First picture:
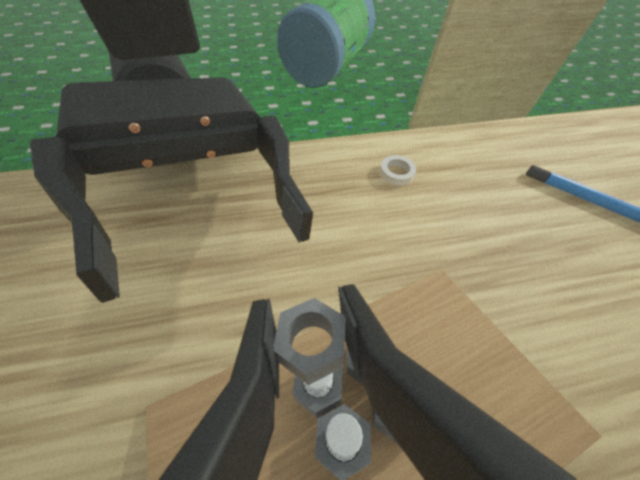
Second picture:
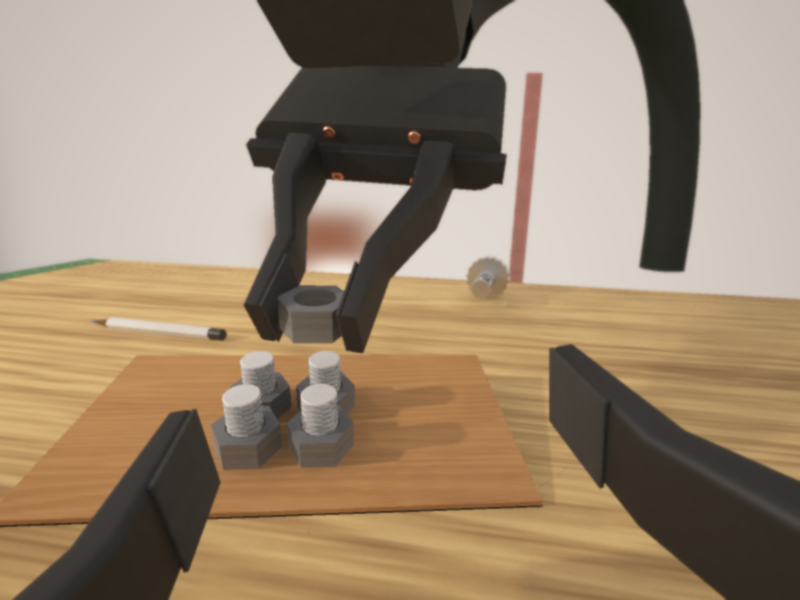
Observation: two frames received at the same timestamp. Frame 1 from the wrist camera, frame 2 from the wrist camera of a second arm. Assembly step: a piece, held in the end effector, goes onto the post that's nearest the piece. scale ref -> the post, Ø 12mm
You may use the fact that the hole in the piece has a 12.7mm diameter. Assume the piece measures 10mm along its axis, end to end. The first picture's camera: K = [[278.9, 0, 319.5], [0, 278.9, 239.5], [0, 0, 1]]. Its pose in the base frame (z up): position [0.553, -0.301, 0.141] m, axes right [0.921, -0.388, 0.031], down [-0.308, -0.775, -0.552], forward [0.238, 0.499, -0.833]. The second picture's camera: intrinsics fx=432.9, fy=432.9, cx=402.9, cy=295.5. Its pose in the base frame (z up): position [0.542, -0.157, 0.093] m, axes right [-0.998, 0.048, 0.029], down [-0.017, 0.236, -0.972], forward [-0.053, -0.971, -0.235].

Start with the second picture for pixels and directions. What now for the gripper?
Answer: It's lined up and straight, so guide it straight on.

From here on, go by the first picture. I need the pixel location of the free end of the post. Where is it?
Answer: [316, 371]

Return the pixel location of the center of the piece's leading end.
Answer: [312, 346]

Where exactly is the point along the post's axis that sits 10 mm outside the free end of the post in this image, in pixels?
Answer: [315, 361]

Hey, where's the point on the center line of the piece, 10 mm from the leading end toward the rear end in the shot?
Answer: [310, 332]

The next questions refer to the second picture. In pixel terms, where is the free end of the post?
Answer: [318, 393]

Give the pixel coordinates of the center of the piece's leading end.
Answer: [316, 328]

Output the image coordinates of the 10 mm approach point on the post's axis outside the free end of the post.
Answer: [317, 367]

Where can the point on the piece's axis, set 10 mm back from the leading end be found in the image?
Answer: [315, 298]

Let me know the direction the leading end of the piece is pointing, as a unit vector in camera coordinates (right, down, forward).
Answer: [-0.04, 0.92, 0.39]

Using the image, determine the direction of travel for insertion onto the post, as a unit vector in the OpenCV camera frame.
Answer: [-0.04, 0.92, 0.39]

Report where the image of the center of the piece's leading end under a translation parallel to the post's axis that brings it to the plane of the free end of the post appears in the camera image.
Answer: [319, 393]

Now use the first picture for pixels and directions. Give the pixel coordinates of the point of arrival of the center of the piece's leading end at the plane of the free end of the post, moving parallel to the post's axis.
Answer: [316, 371]

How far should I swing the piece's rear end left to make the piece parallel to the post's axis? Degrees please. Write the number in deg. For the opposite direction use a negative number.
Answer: 0.0
